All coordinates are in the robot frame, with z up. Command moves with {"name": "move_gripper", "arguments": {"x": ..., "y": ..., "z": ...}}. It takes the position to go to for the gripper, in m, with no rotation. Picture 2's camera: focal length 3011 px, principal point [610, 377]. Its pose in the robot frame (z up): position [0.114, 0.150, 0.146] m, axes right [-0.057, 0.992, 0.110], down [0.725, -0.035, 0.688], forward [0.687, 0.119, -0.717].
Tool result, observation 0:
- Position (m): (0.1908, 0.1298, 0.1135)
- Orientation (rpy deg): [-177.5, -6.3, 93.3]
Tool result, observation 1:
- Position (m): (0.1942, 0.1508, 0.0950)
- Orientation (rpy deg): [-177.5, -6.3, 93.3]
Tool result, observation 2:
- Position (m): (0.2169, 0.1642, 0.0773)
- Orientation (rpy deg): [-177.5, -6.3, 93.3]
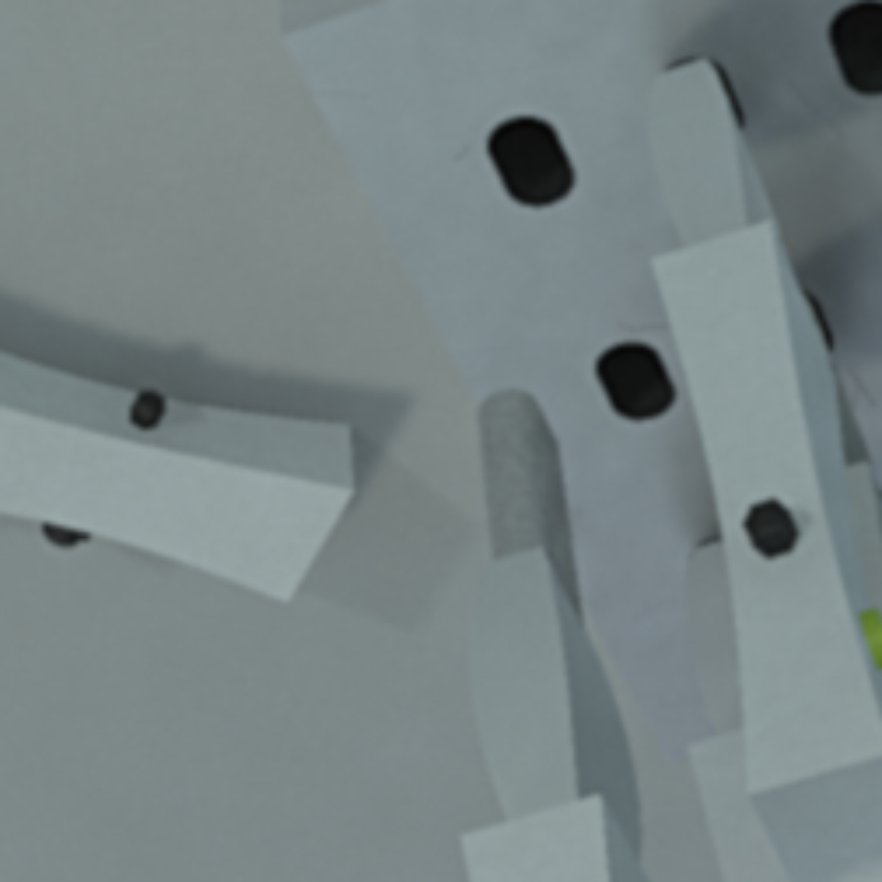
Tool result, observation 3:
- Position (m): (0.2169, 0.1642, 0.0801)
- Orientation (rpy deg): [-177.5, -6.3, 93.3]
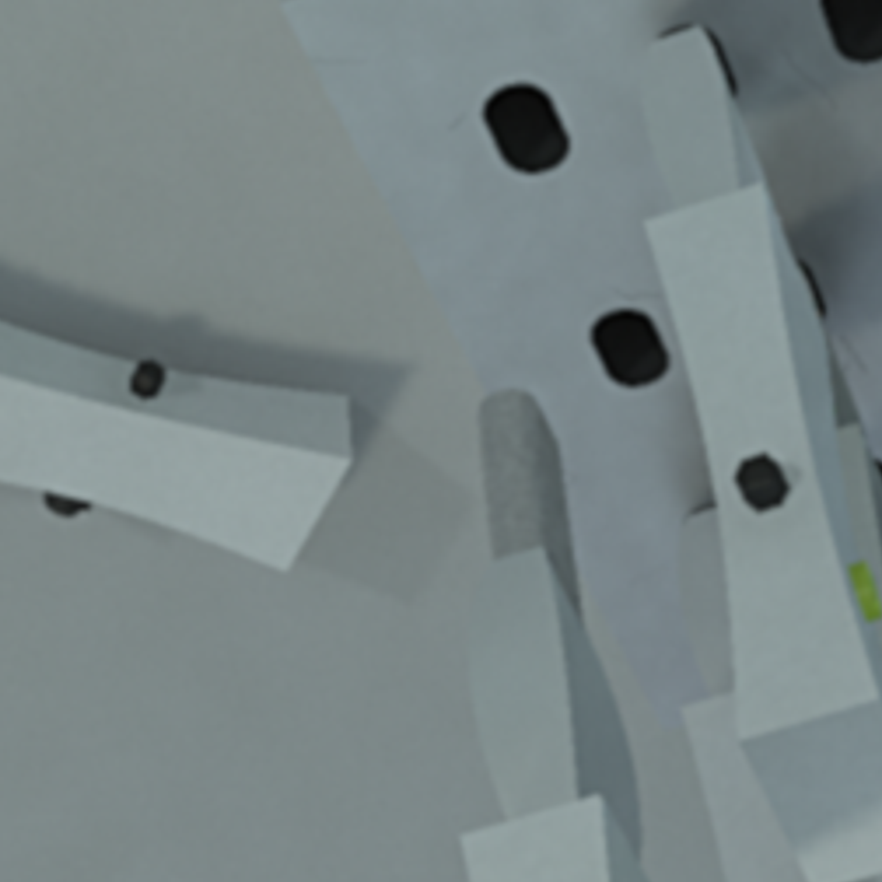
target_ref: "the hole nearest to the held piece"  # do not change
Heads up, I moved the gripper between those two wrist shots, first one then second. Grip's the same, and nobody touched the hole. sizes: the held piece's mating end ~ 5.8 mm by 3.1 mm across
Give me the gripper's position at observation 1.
(0.1942, 0.1508, 0.0950)
